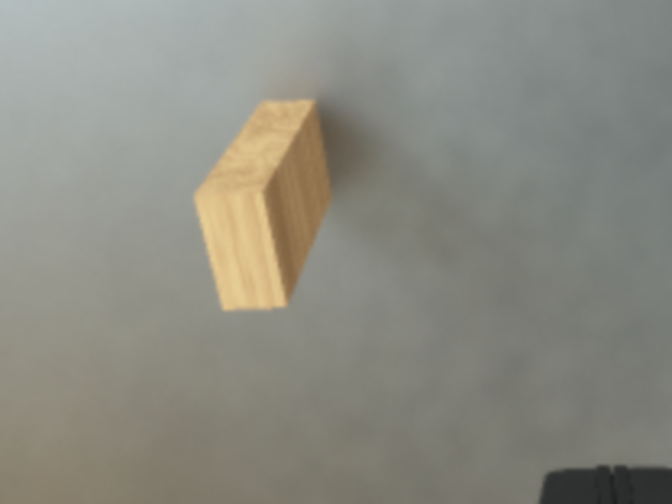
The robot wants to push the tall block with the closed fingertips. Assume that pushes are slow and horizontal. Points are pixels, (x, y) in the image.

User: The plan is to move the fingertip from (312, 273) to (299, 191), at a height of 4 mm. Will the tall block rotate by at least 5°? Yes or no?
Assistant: No
